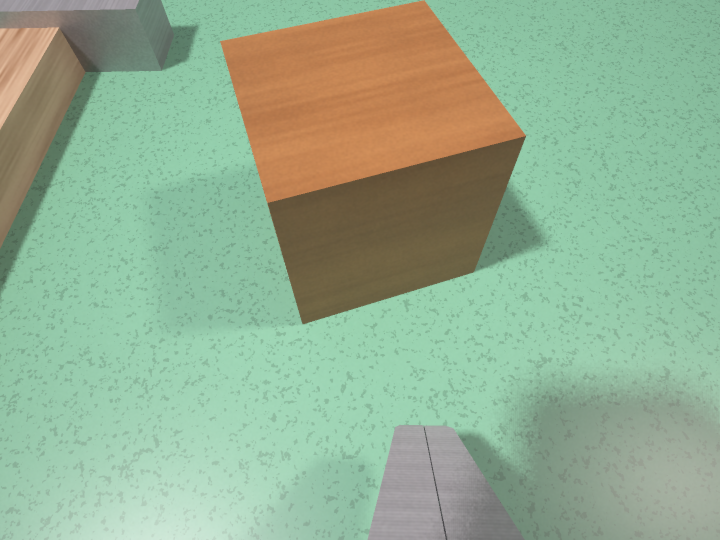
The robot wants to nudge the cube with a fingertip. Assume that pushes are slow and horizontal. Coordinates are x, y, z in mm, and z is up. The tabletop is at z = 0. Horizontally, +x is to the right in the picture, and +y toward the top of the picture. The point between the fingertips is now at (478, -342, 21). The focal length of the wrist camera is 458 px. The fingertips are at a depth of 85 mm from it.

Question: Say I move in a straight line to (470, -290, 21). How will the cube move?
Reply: It slides along with almost no turn.
